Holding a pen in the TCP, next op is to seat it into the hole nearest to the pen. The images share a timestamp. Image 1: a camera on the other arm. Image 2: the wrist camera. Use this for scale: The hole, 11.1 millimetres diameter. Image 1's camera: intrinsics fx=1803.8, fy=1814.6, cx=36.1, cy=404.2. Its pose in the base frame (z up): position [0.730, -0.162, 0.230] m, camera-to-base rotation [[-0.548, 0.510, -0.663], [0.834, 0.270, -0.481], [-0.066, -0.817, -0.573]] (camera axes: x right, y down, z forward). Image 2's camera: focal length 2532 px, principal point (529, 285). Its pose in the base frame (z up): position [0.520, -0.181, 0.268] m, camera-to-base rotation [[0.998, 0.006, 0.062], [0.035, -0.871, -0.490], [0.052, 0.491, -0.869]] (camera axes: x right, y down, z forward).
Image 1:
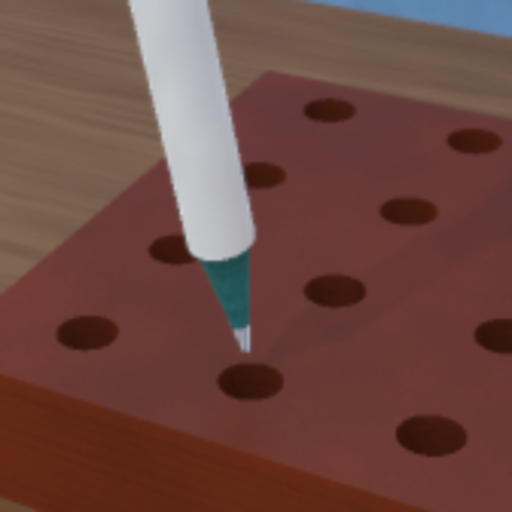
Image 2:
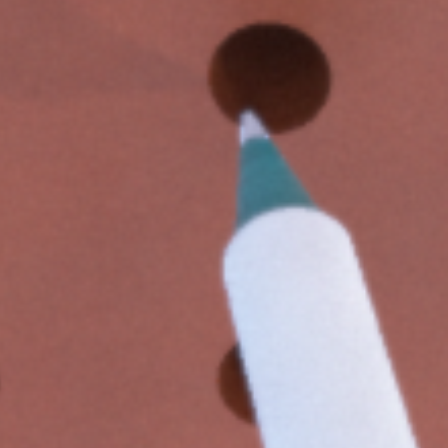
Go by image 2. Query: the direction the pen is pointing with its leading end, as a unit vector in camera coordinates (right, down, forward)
[-0.23, -0.56, 0.79]

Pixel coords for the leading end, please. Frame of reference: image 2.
(247, 117)

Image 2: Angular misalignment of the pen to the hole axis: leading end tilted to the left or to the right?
Left

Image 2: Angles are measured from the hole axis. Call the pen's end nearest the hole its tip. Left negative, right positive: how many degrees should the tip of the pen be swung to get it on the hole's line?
11°

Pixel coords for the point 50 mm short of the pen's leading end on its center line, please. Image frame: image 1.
(188, 94)

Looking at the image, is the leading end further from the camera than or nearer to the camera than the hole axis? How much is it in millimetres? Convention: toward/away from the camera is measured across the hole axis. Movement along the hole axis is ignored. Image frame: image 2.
Further, 1.9 mm

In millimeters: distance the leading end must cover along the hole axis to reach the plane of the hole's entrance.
4.5 mm

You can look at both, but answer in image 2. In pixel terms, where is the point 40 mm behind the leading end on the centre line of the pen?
(323, 387)

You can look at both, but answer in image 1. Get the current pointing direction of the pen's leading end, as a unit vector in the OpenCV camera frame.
[0.24, 0.73, 0.64]

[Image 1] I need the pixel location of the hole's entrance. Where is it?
(250, 381)

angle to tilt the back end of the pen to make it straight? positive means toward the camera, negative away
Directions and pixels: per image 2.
+4°

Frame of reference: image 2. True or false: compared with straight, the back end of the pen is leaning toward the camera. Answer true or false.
false

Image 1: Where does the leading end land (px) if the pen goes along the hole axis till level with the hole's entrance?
(246, 373)

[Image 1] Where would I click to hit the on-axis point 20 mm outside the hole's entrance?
(250, 276)

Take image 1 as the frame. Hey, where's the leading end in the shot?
(246, 350)

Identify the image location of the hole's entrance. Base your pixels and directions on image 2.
(269, 78)

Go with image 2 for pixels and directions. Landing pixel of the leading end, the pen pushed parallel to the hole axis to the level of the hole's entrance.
(250, 95)

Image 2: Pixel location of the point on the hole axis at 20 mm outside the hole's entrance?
(260, 180)

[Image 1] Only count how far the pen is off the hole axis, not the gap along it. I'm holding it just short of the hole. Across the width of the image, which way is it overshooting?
To the left.
